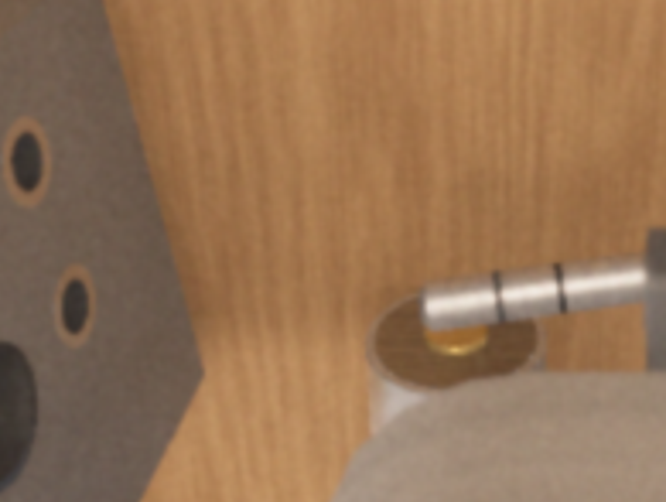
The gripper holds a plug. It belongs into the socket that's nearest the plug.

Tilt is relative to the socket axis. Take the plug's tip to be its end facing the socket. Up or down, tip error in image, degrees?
Down 7.8°
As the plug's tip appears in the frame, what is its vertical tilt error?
Tip tilted down
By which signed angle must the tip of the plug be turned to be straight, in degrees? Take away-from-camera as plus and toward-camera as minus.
+7.0°
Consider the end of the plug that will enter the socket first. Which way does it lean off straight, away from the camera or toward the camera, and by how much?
Toward the camera, 7.0°
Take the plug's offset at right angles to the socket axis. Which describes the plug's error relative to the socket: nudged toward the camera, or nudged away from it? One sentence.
It's nudged toward the camera.
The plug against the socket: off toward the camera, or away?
toward the camera
